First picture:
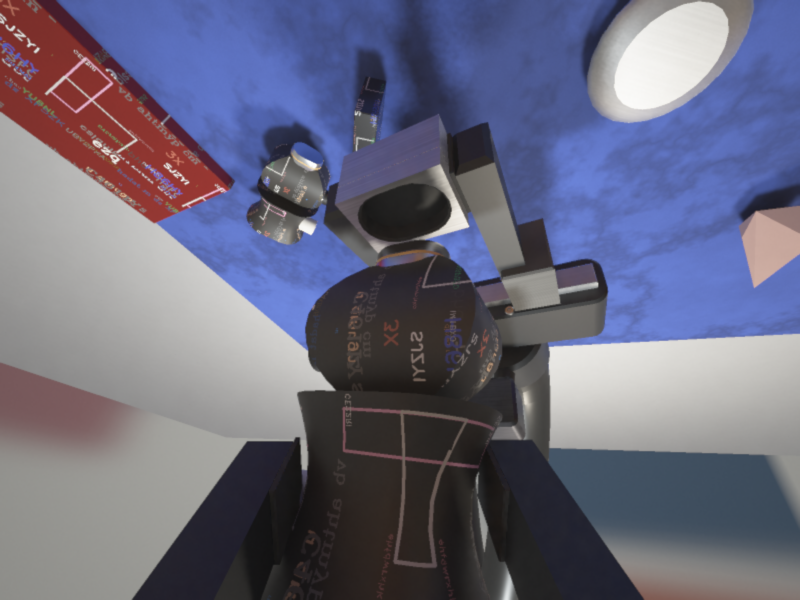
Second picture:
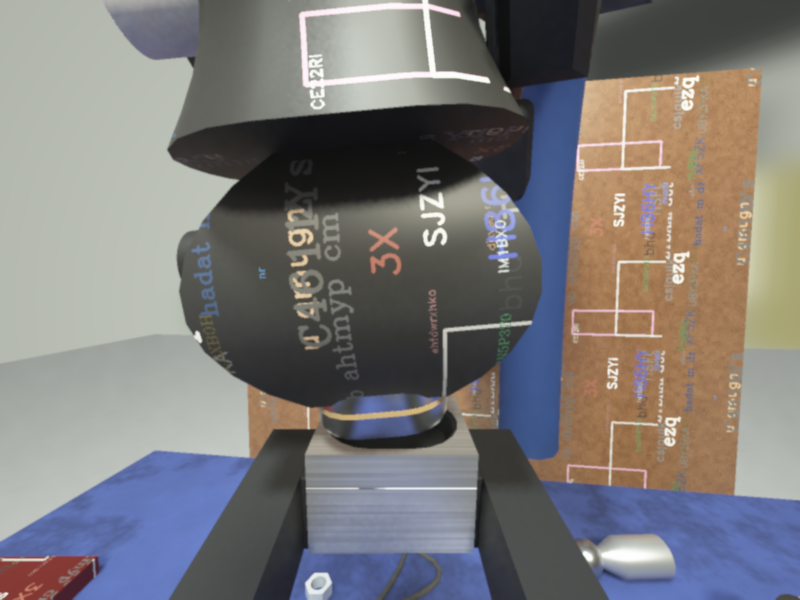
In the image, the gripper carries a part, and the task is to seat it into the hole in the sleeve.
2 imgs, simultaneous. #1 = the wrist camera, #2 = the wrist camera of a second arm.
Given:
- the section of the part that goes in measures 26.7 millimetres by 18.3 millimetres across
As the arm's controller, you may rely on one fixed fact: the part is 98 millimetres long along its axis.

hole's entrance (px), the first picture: (403, 215)
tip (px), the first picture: (413, 256)
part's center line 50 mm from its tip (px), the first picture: (397, 401)
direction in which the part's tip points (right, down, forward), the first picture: [0.11, -0.90, 0.42]
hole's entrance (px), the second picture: (392, 420)
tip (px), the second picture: (384, 413)
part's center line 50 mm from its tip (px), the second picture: (358, 166)
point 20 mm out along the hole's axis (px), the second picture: (393, 343)
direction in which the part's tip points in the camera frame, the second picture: [0.09, 0.98, 0.19]
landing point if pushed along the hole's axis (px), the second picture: (384, 448)
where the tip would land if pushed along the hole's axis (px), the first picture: (414, 238)

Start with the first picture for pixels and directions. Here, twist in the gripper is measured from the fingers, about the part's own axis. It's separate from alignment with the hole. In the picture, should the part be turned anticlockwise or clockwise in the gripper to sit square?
clockwise

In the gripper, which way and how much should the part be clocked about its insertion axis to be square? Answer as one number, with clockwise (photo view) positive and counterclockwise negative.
28°

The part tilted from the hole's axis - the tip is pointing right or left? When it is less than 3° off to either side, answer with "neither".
right

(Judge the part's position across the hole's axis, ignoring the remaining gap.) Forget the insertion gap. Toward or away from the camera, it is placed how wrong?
Too far away from the camera

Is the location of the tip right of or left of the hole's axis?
right

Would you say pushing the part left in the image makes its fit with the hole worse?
No

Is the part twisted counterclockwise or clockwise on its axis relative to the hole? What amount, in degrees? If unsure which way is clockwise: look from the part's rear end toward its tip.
0°

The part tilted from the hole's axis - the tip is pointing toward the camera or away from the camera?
toward

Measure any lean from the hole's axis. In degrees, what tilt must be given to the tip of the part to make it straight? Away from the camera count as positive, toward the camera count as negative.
+4°
